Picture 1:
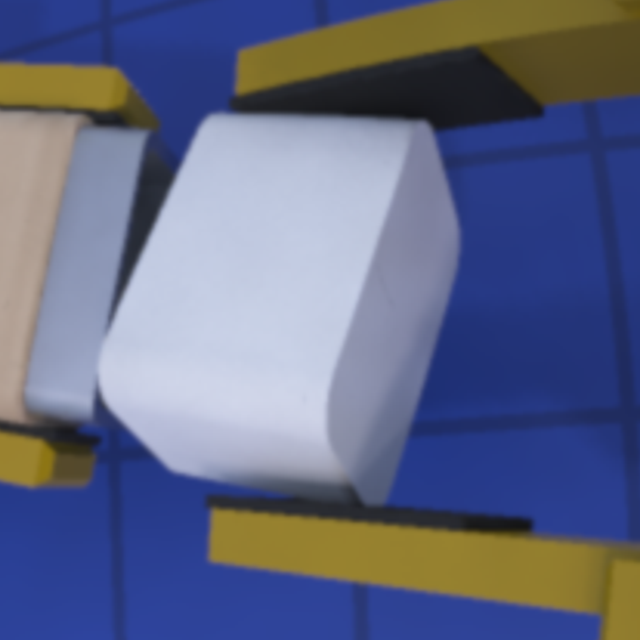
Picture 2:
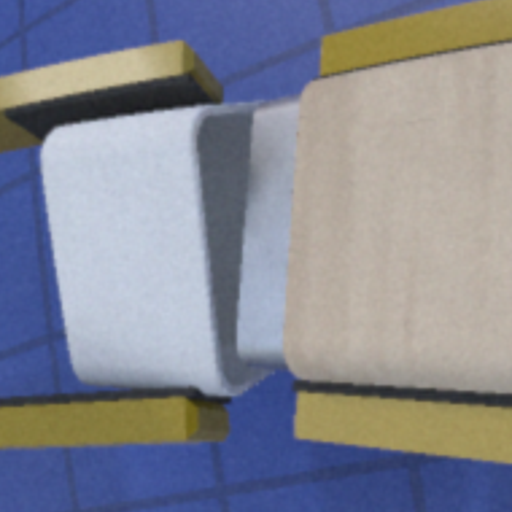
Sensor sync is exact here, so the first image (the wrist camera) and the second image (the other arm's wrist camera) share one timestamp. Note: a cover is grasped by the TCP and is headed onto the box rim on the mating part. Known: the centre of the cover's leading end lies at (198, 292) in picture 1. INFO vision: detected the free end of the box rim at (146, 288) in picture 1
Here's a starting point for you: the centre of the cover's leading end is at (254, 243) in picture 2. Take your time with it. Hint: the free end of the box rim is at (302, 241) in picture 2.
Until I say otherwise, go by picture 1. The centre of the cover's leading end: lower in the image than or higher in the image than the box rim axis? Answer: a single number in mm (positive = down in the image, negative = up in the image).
-1
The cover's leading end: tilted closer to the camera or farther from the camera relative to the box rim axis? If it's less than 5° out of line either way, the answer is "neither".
farther
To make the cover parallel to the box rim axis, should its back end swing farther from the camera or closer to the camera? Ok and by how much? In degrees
farther, 14°
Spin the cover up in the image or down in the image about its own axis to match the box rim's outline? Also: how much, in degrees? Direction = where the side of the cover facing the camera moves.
down, 20°
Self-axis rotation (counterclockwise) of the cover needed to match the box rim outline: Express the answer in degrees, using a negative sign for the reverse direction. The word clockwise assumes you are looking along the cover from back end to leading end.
20
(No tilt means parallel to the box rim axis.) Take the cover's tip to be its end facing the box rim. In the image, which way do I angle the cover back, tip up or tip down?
Tip up
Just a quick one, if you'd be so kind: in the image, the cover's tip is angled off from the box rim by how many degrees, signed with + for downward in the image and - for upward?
+2°
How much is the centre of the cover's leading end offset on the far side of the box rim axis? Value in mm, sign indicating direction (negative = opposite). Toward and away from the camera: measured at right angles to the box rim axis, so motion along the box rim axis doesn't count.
-2
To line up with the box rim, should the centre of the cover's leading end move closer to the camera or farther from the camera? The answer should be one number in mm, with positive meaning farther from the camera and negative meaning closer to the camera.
2
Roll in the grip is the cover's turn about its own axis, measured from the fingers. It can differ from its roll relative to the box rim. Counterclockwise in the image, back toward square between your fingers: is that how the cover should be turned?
Yes
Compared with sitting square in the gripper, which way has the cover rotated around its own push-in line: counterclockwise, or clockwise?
It has rotated clockwise, by 22 degrees.
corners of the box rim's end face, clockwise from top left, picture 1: (147, 122), (195, 178), (146, 434), (88, 424)
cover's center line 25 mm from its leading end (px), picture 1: (369, 312)
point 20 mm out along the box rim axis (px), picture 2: (214, 248)
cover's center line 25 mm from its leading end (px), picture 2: (131, 246)
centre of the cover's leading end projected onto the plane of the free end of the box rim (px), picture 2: (292, 239)
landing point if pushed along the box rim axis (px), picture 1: (142, 284)
